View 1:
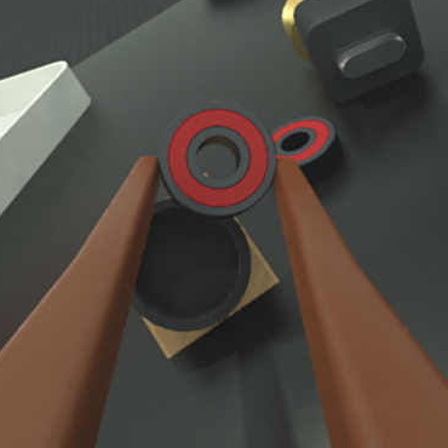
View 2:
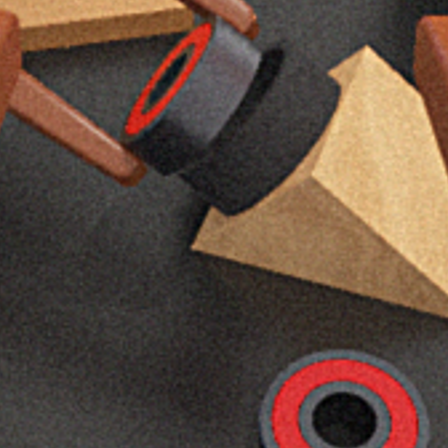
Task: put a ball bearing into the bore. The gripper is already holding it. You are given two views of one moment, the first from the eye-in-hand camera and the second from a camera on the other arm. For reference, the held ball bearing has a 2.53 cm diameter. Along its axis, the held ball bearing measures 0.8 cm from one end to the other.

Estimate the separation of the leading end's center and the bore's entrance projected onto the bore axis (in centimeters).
0.77
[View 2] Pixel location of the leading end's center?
(209,109)
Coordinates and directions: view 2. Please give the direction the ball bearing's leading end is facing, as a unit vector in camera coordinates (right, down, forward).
[0.78, 0.59, 0.18]
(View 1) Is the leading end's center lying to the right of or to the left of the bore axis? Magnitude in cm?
0.72 cm right
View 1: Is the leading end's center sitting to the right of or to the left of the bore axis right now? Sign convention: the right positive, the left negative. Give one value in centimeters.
0.72
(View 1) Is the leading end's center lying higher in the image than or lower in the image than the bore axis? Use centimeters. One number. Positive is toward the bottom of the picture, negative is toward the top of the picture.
-2.18
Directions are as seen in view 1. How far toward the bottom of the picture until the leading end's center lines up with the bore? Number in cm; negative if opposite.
2.18
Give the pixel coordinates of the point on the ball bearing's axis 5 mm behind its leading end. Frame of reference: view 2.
(184,91)
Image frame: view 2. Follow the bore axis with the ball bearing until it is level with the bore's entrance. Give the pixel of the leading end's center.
(245,140)
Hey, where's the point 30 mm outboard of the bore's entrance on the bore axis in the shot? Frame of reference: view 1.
(175,261)
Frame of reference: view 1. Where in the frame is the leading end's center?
(215,164)
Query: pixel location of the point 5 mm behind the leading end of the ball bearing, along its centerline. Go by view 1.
(217,160)
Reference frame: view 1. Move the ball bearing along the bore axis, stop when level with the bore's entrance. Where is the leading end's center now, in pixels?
(215,170)
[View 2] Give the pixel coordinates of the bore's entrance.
(231,104)
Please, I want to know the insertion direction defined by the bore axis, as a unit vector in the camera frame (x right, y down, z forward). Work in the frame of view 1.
[0.02, 0.20, 0.98]
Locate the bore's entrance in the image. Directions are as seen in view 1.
(184,262)
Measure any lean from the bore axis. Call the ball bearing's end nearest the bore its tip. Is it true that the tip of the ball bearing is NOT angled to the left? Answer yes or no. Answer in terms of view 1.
no
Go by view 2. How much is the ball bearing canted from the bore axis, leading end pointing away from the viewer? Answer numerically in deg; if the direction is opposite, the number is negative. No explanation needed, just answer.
1
